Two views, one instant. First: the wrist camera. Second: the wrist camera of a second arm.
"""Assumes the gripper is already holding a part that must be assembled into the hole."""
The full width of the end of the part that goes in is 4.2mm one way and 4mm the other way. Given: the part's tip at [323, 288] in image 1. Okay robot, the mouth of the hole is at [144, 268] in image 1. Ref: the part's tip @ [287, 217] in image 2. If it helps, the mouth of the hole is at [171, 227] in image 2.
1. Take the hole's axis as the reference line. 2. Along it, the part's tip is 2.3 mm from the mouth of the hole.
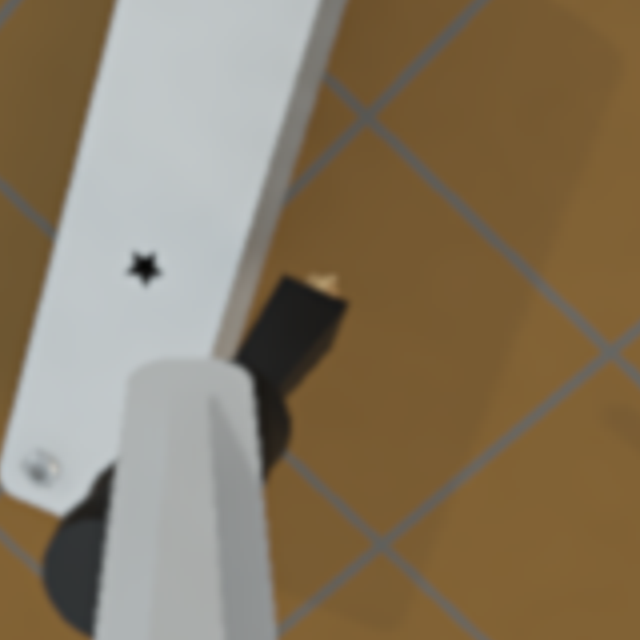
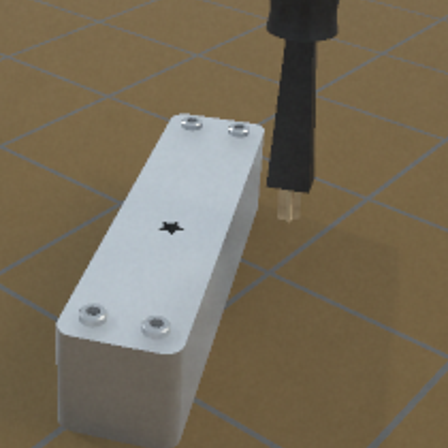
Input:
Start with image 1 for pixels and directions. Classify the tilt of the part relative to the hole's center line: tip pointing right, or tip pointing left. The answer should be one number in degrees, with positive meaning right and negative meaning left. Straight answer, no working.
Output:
1
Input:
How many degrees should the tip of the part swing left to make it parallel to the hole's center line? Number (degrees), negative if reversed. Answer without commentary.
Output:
1
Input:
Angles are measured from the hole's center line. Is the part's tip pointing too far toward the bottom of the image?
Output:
Yes
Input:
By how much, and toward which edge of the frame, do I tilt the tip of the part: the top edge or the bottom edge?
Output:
2° toward the top edge
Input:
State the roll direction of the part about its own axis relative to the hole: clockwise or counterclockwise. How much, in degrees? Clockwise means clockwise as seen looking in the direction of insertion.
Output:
Unclear from this view: somewhere between 25° clockwise and 3° counterclockwise. I'd look again from closer, or from another side.
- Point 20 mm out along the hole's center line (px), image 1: [86, 332]
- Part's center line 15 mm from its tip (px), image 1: [289, 335]
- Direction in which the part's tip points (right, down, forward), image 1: [0.30, -0.36, 0.88]
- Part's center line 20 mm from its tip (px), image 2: [294, 121]
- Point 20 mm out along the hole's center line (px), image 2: [175, 133]
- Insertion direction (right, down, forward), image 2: [-0.02, 0.91, 0.42]
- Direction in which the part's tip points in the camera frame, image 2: [-0.01, 0.92, 0.40]
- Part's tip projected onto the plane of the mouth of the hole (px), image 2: [286, 227]
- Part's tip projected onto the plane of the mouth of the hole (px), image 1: [328, 281]
